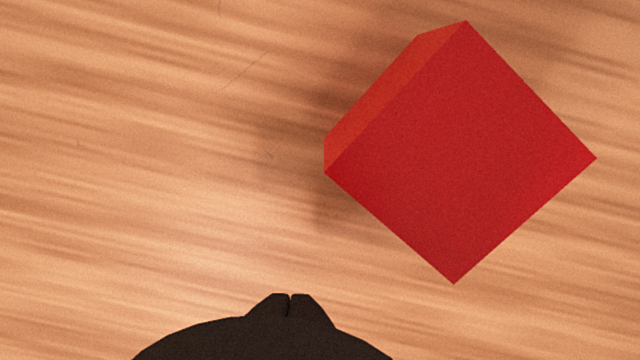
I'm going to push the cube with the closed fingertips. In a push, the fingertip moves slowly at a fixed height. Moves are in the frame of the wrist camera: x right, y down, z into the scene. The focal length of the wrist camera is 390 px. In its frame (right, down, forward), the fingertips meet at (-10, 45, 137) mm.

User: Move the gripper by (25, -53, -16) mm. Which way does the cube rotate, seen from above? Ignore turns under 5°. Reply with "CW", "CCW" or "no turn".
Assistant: CW

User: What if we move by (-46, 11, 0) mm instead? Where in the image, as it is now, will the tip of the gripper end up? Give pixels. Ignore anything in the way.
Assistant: (159, 340)

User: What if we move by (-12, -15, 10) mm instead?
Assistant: (260, 258)

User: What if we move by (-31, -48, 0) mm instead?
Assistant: (201, 173)
